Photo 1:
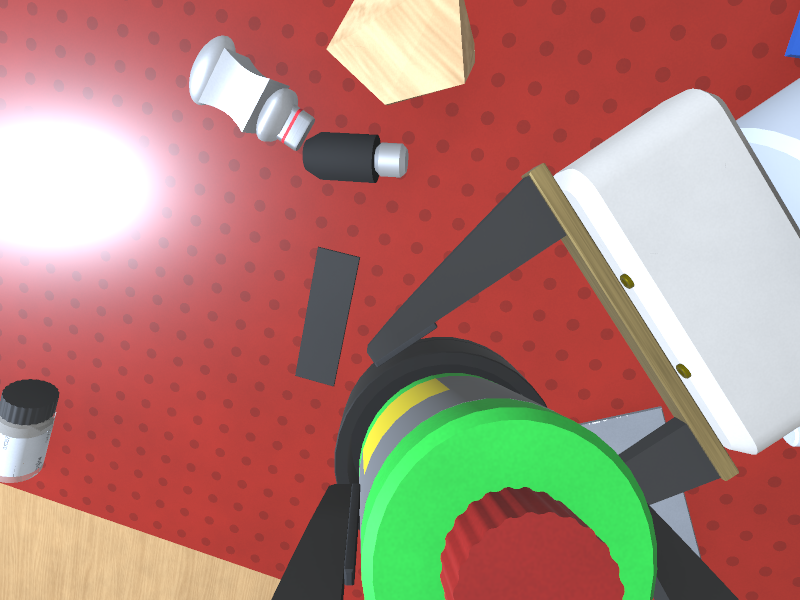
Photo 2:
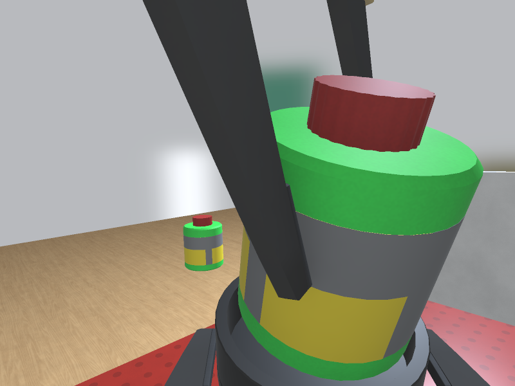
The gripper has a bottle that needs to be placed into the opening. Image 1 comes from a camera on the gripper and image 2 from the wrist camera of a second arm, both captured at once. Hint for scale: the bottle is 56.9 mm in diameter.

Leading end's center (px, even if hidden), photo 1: (452,466)
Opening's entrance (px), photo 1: (448,463)
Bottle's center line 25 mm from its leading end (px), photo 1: (471,495)
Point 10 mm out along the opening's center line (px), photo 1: (452,478)
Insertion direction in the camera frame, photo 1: [-0.01, -0.09, 1.00]
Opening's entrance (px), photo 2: (316,310)
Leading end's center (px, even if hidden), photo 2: (319,302)
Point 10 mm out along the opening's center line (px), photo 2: (318,286)
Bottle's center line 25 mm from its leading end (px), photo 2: (334,244)
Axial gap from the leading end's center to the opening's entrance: 4.5 mm
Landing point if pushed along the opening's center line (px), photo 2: (319,313)
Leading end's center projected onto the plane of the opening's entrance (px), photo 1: (450,459)
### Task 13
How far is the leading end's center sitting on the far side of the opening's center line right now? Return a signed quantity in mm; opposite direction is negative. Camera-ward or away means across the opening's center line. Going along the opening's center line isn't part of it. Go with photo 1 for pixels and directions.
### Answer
-0.9
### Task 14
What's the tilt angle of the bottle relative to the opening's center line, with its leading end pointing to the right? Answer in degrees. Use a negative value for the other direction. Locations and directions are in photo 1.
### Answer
-6.0
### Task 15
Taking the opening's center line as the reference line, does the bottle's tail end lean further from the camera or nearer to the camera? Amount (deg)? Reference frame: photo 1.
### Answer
7.4 degrees nearer
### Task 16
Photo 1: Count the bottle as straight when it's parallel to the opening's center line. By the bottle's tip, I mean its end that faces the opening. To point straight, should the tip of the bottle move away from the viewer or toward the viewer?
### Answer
toward
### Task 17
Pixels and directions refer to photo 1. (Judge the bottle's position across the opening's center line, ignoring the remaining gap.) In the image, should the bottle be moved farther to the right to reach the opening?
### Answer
No
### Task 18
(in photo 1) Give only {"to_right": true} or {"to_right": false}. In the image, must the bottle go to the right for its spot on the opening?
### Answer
{"to_right": false}
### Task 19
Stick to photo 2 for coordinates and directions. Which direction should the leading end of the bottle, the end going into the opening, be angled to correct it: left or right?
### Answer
right
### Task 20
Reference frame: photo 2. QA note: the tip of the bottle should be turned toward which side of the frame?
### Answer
Right
